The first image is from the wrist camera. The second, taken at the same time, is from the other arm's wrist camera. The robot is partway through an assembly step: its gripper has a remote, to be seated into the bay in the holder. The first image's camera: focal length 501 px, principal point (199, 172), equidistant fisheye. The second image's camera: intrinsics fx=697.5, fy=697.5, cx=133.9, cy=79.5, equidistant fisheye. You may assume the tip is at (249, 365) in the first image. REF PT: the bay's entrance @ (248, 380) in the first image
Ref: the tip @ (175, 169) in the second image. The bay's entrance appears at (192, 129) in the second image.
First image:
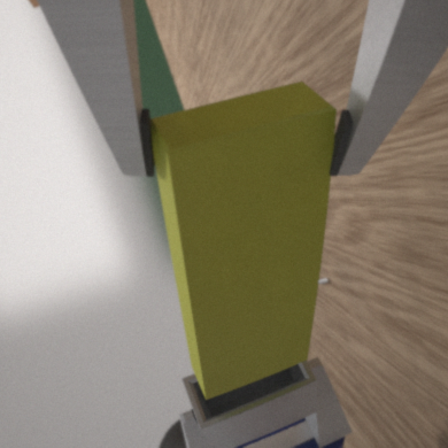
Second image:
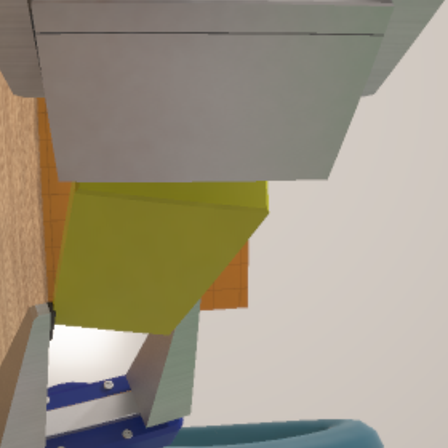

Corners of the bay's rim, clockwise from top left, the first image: (191, 382), (287, 342), (305, 377), (205, 418)
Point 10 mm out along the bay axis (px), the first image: (245, 372)
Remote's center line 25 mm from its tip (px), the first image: (249, 331)
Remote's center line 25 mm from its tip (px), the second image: (155, 213)
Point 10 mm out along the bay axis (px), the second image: (189, 155)
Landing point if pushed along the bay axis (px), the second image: (179, 129)
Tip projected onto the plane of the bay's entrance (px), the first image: (253, 378)

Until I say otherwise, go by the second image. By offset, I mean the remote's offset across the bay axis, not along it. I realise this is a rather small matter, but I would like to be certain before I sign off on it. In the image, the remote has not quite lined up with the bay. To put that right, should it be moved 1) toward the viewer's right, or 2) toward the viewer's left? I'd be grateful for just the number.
1

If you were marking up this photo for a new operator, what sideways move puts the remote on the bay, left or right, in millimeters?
Right, 2.7 mm

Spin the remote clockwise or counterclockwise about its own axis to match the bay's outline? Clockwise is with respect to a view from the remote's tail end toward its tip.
Clockwise

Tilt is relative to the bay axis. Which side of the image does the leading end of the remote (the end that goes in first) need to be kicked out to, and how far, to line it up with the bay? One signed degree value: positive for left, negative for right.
9°

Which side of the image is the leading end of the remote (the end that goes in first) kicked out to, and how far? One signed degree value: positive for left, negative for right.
-9°

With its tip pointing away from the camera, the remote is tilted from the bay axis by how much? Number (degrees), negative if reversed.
-4

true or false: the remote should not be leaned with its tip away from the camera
false

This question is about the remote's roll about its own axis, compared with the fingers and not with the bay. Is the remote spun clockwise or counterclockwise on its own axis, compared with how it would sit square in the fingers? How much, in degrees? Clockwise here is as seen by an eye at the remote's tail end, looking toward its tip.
20° counterclockwise

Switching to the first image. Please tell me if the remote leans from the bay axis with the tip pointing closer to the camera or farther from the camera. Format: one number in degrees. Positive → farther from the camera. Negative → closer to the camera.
-6

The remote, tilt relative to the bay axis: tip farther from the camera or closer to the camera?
Closer

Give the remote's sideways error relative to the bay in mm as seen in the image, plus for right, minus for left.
+2.7 mm

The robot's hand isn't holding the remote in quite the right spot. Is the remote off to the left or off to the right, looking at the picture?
It's off to the right.
